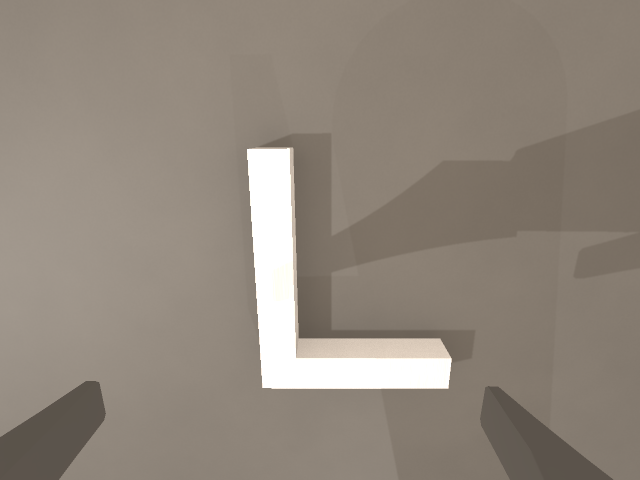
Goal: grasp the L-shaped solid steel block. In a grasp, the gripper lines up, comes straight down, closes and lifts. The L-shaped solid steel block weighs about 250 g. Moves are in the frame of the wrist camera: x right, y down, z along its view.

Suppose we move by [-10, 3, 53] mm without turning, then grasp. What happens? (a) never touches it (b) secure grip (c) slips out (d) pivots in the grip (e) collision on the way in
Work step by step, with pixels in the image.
Open fingertips: [157, 347] and [398, 350]
Their height above the table: 7 mm
Way in: a finger hits the L-shaped solid steel block at [407, 358].
Answer: e

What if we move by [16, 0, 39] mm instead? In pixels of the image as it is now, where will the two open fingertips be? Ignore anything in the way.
[209, 351] and [478, 354]

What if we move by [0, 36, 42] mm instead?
[170, 442] and [431, 446]

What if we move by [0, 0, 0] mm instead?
[102, 399] and [482, 405]

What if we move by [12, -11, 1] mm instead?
[150, 354] and [525, 359]

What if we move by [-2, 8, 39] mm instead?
[159, 373] and [427, 377]

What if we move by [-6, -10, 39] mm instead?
[152, 325] and [419, 328]

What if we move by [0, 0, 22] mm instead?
[144, 367] and [450, 371]
